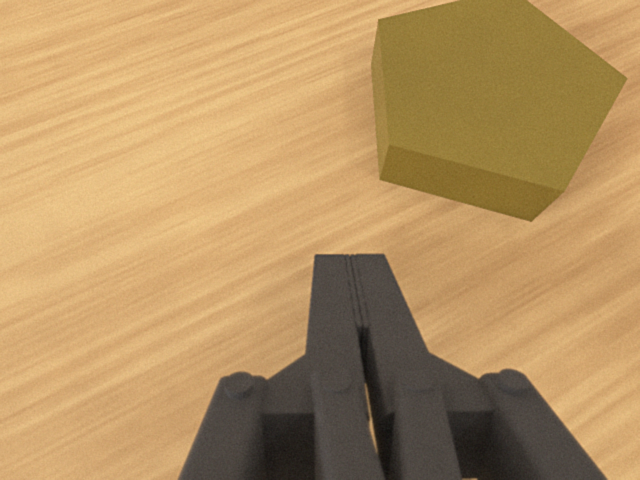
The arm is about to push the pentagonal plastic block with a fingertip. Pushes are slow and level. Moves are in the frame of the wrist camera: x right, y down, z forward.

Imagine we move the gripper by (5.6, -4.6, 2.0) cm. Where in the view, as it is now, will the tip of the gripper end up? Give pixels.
(520, 128)

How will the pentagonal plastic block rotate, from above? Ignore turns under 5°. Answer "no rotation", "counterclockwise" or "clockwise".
counterclockwise

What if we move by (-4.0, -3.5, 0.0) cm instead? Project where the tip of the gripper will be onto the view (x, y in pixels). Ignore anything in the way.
(201, 148)
